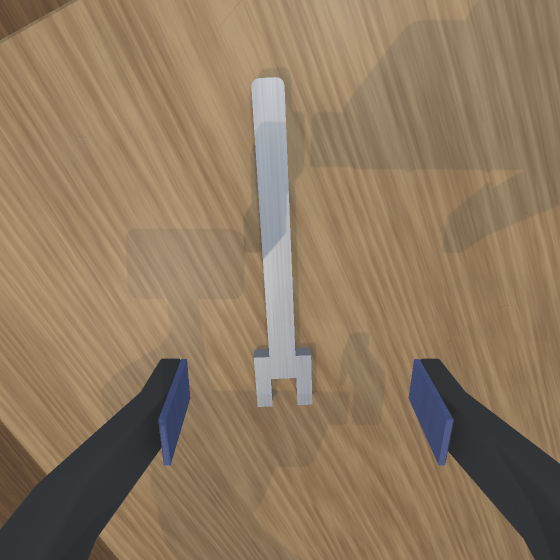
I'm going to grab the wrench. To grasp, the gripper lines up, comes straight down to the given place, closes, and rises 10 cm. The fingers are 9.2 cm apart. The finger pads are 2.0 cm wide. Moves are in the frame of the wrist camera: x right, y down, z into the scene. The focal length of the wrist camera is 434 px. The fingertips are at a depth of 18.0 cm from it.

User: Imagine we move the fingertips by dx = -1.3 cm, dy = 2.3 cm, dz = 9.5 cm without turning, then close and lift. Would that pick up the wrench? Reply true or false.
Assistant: true
